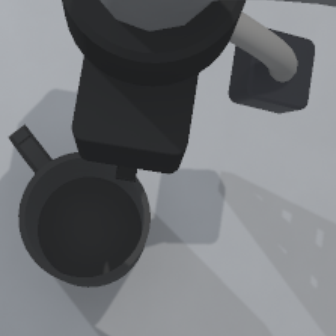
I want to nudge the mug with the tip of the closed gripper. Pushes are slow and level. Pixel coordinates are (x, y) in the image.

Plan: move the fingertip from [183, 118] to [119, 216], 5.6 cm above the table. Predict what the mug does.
It slides, and turns clockwise by about 35° (seen from above).
